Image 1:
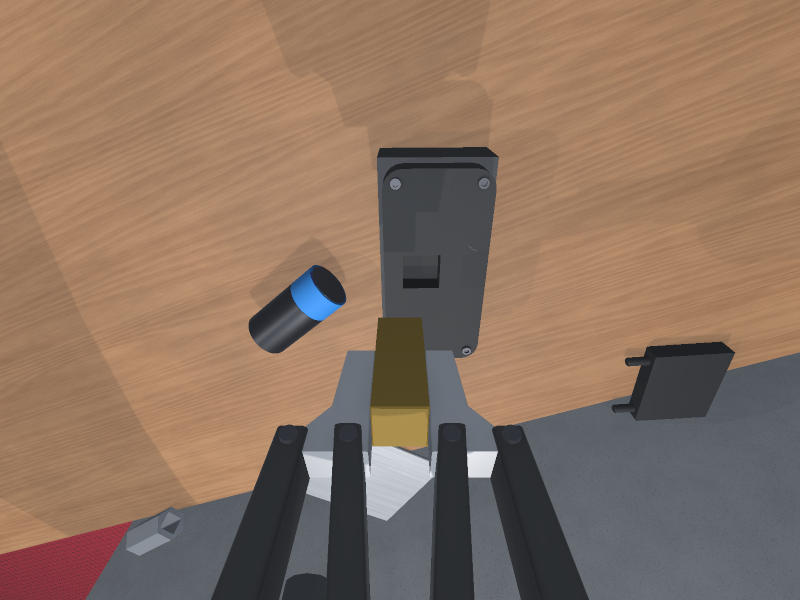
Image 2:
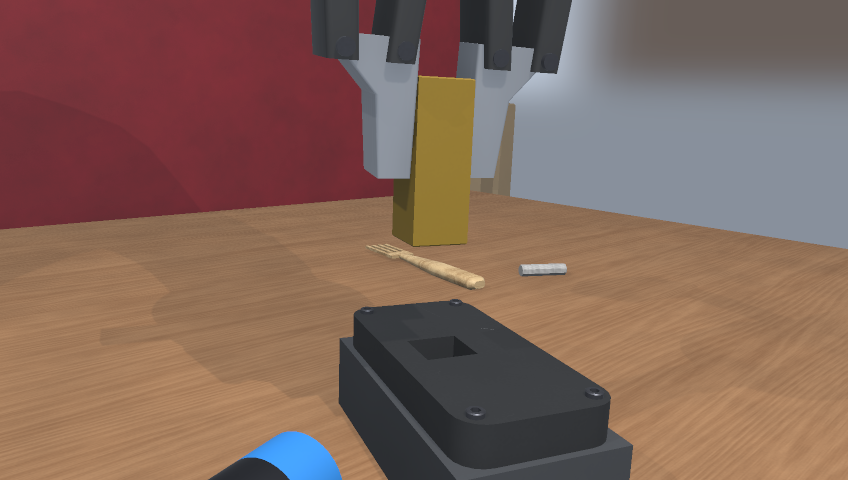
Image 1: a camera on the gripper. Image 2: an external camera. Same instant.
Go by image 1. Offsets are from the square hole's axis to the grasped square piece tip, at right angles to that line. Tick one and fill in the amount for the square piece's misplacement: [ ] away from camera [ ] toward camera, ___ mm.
Away from camera, 8.1 mm
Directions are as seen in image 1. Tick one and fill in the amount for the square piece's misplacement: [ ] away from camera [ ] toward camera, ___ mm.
Away from camera, 8.1 mm
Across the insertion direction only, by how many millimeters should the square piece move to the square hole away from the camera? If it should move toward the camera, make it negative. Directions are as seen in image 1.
-8.1 mm
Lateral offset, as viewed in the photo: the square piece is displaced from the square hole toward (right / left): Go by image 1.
Left
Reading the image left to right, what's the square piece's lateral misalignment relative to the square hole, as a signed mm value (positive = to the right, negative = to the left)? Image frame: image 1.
-10.1 mm
